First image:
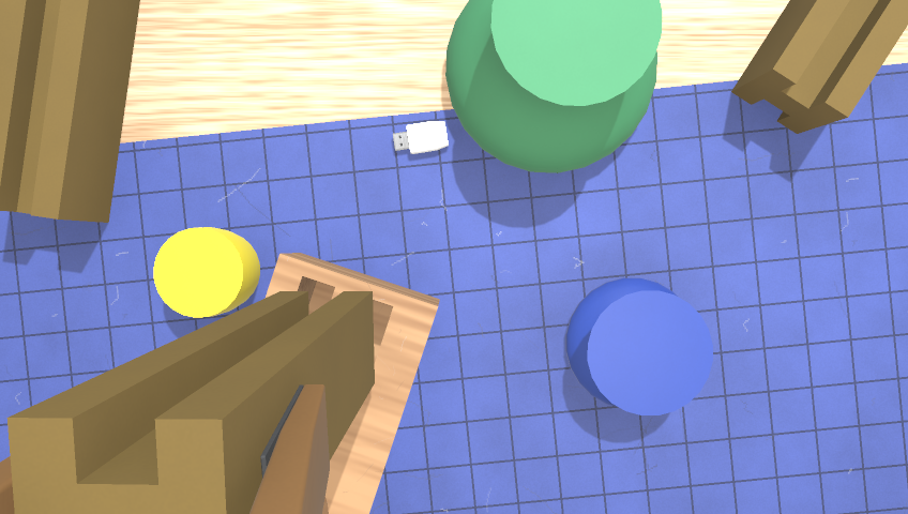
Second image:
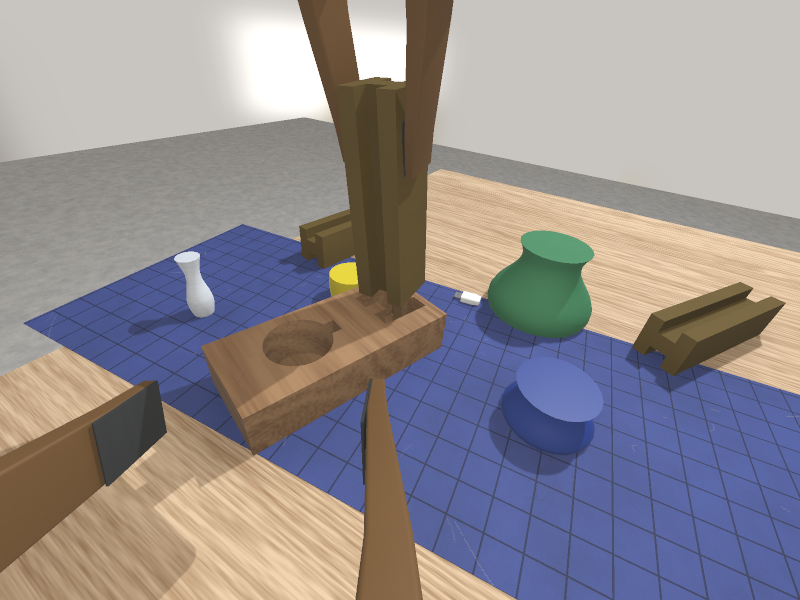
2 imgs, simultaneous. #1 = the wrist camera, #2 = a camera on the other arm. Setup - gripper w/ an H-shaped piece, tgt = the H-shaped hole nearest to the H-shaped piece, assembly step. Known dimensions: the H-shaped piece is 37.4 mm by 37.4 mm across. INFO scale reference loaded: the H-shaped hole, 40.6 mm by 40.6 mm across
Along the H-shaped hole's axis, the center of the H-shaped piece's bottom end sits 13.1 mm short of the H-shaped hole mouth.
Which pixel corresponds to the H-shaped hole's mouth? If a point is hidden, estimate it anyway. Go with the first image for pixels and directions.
x=332, y=336

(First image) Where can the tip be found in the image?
x=327, y=337

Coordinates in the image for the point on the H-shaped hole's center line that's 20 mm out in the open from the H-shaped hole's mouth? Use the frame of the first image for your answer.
x=322, y=344

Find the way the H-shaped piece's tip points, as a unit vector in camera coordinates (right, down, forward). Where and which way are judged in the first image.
[0.05, -0.09, 0.99]

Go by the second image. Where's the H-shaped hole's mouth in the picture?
x=390, y=301

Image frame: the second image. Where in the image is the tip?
x=392, y=287

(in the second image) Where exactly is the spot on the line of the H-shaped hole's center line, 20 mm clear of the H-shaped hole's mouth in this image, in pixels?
x=391, y=280

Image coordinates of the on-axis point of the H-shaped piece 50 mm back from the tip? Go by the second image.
x=390, y=229

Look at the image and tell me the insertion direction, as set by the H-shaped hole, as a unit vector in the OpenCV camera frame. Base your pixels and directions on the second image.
[-0.07, 0.81, 0.58]

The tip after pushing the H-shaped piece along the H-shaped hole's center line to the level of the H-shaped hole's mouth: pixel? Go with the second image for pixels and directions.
x=391, y=300

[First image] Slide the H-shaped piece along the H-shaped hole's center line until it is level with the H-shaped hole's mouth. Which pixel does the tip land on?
x=333, y=332

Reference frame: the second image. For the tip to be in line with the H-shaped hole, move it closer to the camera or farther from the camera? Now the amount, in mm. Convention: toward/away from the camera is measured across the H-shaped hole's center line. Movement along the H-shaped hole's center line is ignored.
Closer, 1 mm

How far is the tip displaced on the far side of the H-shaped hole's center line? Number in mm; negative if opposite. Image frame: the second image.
+1

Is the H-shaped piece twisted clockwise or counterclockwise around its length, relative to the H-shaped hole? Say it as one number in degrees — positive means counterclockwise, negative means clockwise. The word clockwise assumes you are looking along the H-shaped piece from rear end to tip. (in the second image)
+19

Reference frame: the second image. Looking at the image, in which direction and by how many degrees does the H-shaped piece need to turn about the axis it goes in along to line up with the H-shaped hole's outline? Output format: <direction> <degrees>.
clockwise 19

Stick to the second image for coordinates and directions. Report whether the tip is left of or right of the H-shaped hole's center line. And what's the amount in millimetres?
Right, 1 mm

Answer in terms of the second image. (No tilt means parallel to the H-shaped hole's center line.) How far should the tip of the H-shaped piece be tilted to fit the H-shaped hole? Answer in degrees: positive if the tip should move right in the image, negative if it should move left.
-5°

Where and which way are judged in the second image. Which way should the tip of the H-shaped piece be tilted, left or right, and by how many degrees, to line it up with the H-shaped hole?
Left, 5 degrees

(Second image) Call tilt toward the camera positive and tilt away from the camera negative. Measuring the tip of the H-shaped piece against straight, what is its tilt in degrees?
-2°

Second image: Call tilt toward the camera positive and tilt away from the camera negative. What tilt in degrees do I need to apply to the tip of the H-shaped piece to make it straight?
+2°
